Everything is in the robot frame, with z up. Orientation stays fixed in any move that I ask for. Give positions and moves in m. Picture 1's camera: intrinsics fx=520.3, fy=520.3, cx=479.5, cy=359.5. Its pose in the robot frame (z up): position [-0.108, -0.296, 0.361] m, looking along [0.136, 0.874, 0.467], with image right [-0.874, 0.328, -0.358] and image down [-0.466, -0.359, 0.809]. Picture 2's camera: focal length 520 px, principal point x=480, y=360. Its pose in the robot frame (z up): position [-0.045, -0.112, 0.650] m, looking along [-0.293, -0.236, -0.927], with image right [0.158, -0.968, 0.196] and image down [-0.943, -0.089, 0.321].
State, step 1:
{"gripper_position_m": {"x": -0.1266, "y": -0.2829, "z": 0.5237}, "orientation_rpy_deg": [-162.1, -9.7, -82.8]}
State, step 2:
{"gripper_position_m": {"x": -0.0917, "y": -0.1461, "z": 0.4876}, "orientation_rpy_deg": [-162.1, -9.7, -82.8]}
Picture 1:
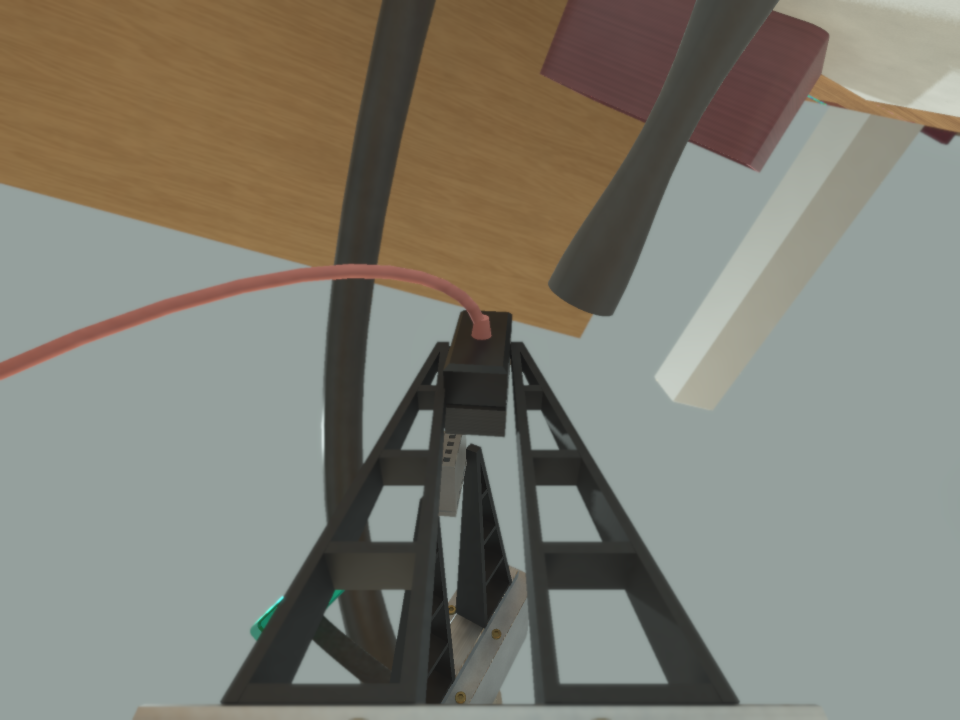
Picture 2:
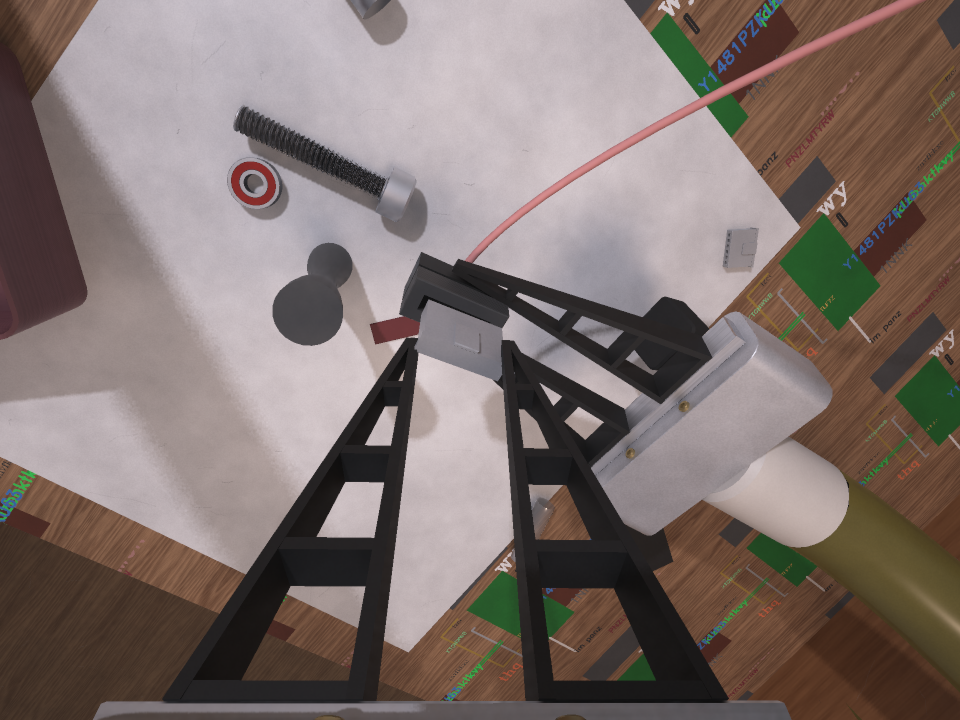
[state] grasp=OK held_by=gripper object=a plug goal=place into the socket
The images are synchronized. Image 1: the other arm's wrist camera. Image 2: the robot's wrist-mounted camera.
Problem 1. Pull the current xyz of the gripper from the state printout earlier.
{"x": -0.0917, "y": -0.1461, "z": 0.4876}

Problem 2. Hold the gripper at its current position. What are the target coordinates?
{"x": -0.0917, "y": -0.1461, "z": 0.4876}

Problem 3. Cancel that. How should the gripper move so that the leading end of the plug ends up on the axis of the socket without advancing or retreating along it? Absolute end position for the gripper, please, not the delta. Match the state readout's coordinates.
{"x": -0.1014, "y": -0.1448, "z": 0.4841}
